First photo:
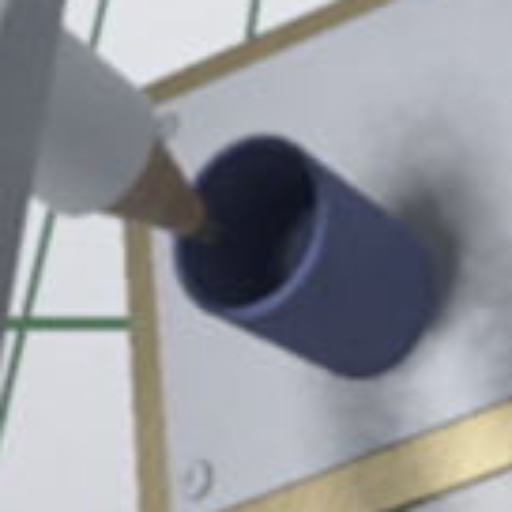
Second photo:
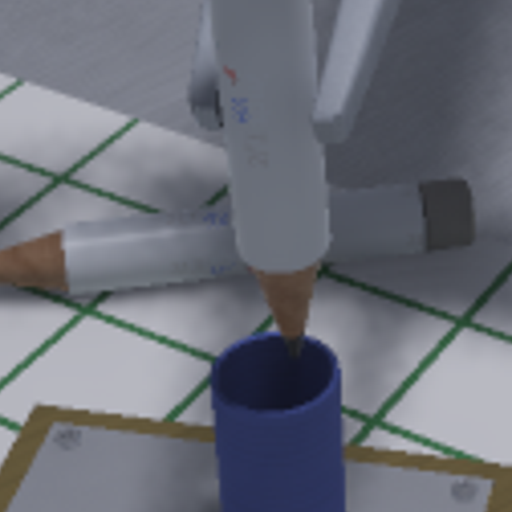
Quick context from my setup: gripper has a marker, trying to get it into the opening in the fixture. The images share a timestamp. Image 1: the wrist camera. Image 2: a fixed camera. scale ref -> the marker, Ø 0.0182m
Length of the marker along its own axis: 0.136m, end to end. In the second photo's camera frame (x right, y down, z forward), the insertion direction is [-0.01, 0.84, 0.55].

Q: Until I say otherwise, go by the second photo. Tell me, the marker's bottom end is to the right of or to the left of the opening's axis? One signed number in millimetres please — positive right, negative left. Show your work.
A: Leading end at (295, 355), opening at (275, 372)
Gap along the axis ≈ 3.8 mm
Pushed straight in, it lands at (295, 369)
Its miss has a component of 20.9 px right
Scale that way ≈ 4.9 px/mm
Offset = 20.9 / 4.9 = 4.3 mm
So: +4.3
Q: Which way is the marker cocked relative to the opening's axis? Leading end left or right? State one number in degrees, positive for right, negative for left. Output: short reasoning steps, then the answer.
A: Leading end at (295, 355)
50 mm back along its center line: (276, 165)
If it were straight, that would be at (283, 151)
The difference has a component of 7.9 px left
At about 5.29 px/mm, that's 7.9 / 5.29 = 1.5 mm
Its tail end leans asin(1.5 / 50) = 2° that way, so its leading end points right
So: +2
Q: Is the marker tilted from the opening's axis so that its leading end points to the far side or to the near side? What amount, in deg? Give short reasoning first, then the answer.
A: Leading end at (295, 355)
50 mm back along its center line: (276, 165)
If it were straight, that would be at (283, 151)
The difference has a component of 13.0 px to the near side
At about 2.96 px/mm, that's 13.0 / 2.96 = 4.4 mm
Its tail end leans asin(4.4 / 50) = 5° that way, so its leading end points to the far side
So: far side, 5 deg
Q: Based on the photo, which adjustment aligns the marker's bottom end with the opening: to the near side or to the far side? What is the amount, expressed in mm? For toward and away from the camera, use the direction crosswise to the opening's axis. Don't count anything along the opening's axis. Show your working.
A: The second photo: leading end at (295, 355), opening at (275, 372)
The first photo: leading end at (214, 236), opening at (247, 222)
Let g be the gap along the axis, d the offset away from the second photo's camera, and s the offset to the right in the second photo
s ≈ 4.3 mm
In the second photo it looks 3.2 mm out along the axis: 0.77 g + 0.64 d = 3.2
In the first photo it looks 3.4 mm out along the axis: 0.56 g - 0.74 d + 0.38 s = 3.4
Solving: g = 3.8 mm, d = 0.5 mm
So: near side, 0.5 mm
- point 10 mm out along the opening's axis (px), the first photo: (214, 202)
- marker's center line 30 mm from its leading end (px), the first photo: (101, 151)
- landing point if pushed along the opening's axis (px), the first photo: (226, 243)
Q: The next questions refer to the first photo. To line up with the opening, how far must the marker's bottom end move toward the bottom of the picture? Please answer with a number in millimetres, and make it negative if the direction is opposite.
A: -4.0
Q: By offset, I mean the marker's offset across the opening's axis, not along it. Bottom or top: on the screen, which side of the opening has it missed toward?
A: bottom
